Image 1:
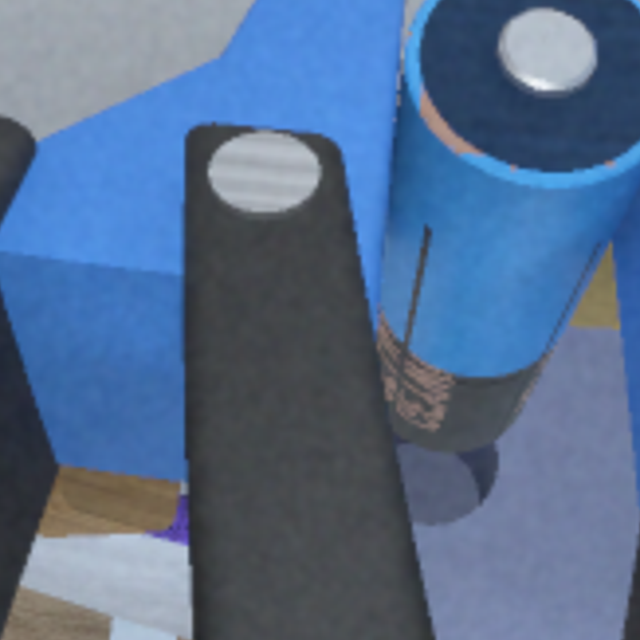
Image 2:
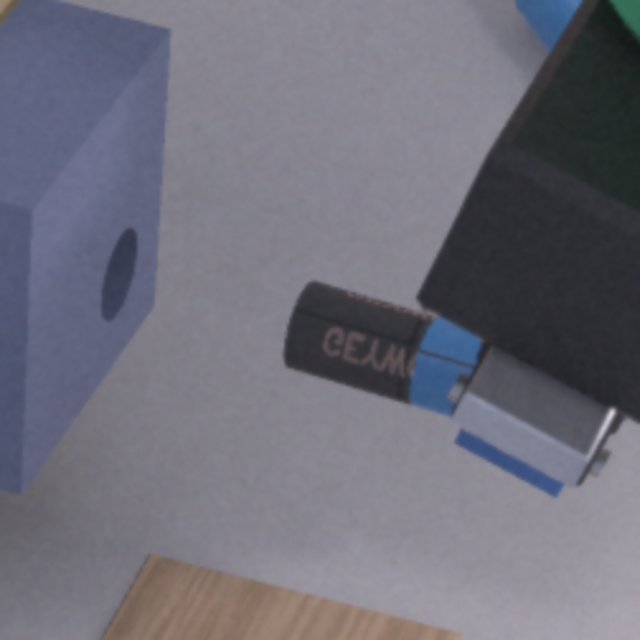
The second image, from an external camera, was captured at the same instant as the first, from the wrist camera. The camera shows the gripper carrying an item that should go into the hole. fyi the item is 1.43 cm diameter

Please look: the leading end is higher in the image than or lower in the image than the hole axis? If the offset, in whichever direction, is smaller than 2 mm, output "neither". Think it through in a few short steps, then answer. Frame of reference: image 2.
Leading end at [299, 323], hole at [119, 274]
Gap along the axis ≈ 30.1 mm
Pushed straight in, it lands at [120, 275]
Its miss has a component of 0.4 px toward the bottom of the picture
Scale that way ≈ 6.35 px/mm
Offset = 0.4 / 6.35 = 0.1 mm
Answer: neither
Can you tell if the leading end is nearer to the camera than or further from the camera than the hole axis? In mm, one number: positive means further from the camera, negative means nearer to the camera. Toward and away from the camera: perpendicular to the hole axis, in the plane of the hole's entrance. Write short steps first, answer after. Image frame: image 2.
Image 2: leading end at [299, 323], hole at [119, 274]
Image 1: leading end at [448, 376], hole at [429, 459]
Let g be the gap along the axis, d the offset away from image 2's camera, and s the offset downward in image 2
s ≈ 0.1 mm
In image 2 it looks 29.0 mm out along the axis: 0.96 g + 0.28 d = 29.0
In image 1 it looks -0.3 mm across the axis (right is positive): -0.9 d + 0.43 s = -0.3
Solving: g = 30.1 mm, d = 0.4 mm
Answer: 0.4
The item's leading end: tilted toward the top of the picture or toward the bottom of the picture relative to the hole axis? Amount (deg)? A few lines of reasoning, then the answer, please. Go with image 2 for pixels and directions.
Leading end at [299, 323]
20 mm back along its center line: [418, 359]
If it were straight, that would be at [420, 356]
The difference has a component of 3.5 px toward the bottom of the picture
At about 6.46 px/mm, that's 3.5 / 6.46 = 0.5 mm
Its back end leans asin(0.5 / 20) = 1° that way, so its leading end points toward the top of the picture
Answer: Up, 1 deg
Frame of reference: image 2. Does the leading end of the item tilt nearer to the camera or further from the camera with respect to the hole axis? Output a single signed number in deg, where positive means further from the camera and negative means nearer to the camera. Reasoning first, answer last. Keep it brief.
If it were straight, the item would be seen about 76° from end-on
It's seen about 76° from end-on
Its back end leans 76 - 76 = 0°
Answer: 0
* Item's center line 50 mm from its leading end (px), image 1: [545, 59]
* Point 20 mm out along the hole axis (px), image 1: [442, 411]
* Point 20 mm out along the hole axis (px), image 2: [237, 306]
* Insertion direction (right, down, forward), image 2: [-0.94, -0.27, 0.22]
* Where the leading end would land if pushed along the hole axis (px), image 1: [427, 456]
